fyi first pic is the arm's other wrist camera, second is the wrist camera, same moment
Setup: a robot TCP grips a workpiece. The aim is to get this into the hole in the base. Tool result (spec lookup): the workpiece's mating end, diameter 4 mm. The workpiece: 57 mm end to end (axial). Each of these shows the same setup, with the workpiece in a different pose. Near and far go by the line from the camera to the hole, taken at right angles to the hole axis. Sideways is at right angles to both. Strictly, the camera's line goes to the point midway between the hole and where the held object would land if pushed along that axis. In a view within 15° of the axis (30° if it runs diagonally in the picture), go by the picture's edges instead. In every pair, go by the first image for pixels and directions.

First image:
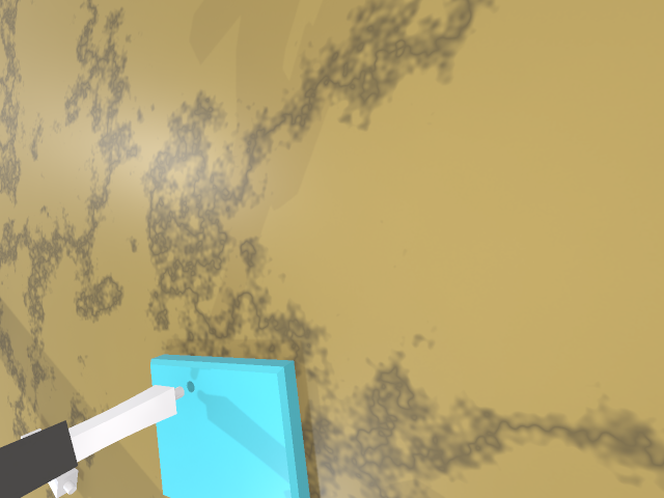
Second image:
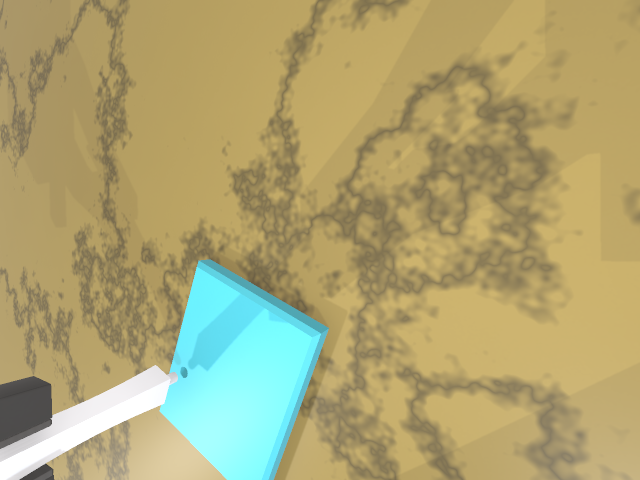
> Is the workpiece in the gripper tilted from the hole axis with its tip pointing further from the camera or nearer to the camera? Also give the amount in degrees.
0°
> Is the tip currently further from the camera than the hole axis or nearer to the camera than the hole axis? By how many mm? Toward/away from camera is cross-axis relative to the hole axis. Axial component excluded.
0 mm
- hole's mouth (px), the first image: x=190, y=386
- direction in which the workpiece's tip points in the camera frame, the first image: [0.45, -0.02, 0.89]
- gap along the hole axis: 4 mm

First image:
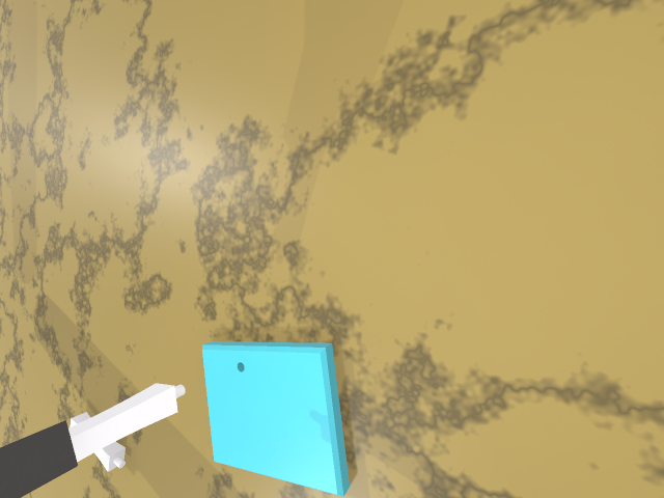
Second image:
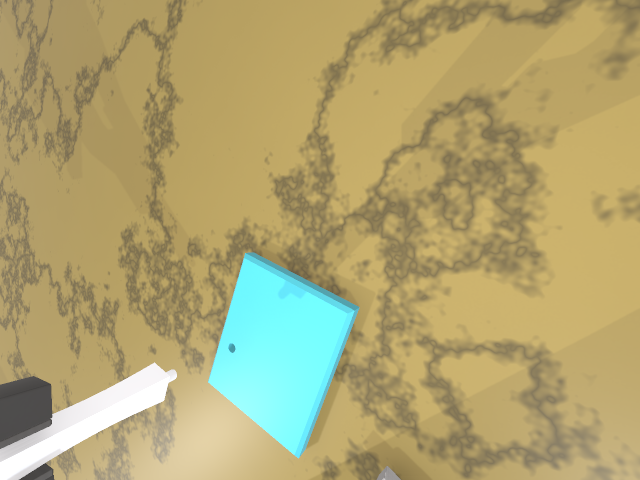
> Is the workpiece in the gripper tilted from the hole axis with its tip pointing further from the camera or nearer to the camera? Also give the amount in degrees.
nearer, 1°
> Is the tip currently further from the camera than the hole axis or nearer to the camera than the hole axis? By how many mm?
further, 1 mm
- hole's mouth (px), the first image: x=240, y=367
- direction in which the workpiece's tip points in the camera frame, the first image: [0.46, -0.04, 0.88]
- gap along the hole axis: 29 mm

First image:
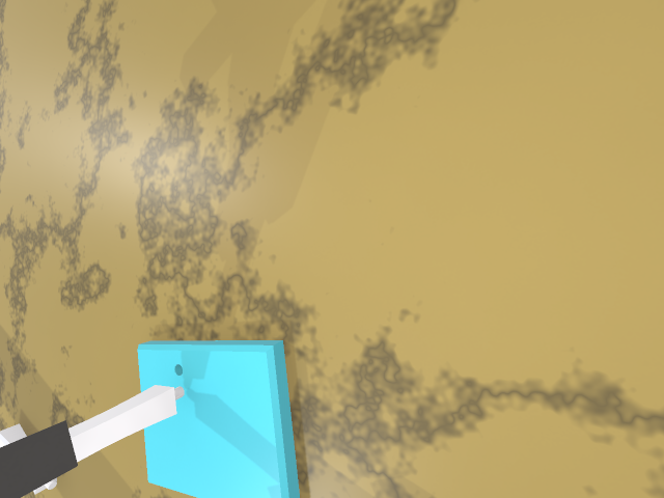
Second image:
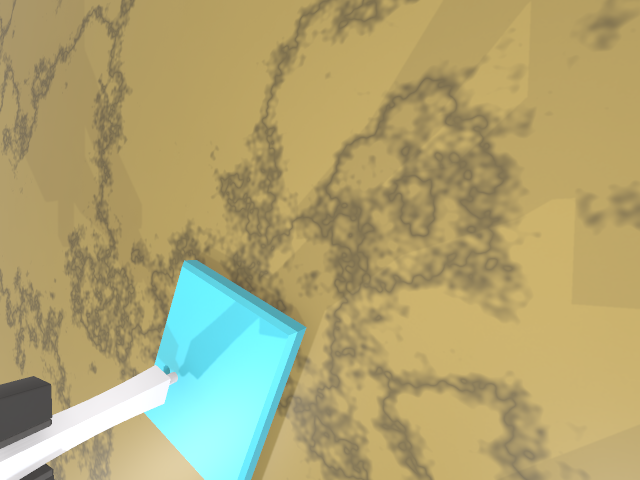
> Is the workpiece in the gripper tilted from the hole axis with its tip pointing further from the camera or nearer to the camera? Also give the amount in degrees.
nearer, 2°
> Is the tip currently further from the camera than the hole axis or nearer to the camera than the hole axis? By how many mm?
0 mm
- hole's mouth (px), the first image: x=178, y=370
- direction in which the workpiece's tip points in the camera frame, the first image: [0.45, -0.02, 0.89]
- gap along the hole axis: 2 mm

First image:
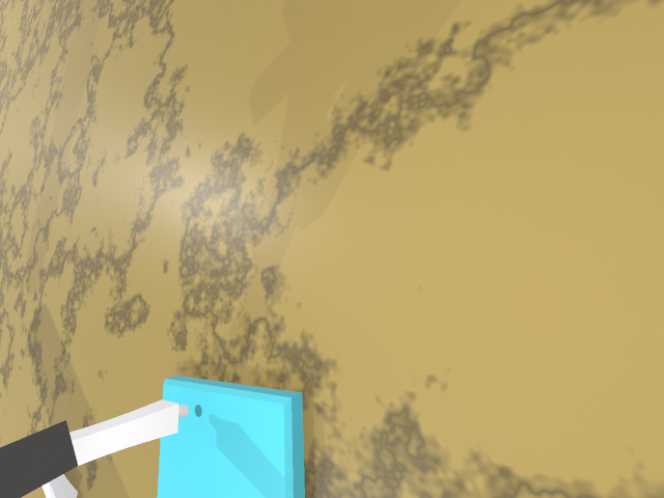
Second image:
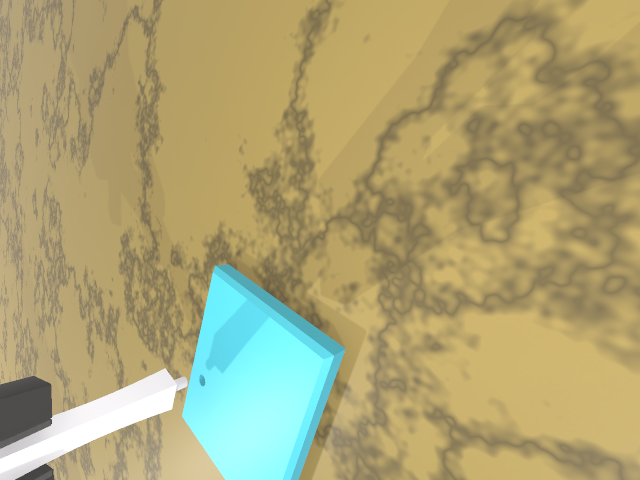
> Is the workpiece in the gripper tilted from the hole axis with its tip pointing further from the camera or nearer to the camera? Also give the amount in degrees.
0°
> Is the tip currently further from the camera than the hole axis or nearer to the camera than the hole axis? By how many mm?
nearer, 1 mm
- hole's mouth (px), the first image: x=198, y=410
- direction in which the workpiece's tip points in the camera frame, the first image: [0.52, 0.13, 0.84]
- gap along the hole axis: 6 mm

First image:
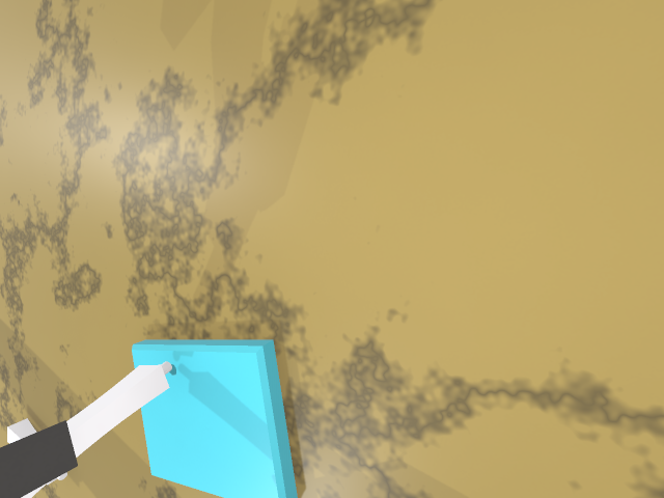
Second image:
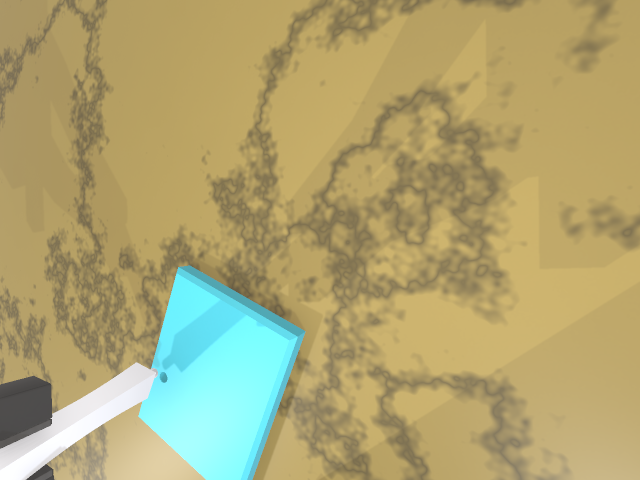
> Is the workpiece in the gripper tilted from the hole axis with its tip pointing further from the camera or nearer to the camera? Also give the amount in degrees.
further, 1°
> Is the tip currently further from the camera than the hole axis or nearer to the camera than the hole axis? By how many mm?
nearer, 3 mm
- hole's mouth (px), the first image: x=172, y=369
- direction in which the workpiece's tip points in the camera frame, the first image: [0.32, -0.26, 0.91]
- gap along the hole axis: 3 mm
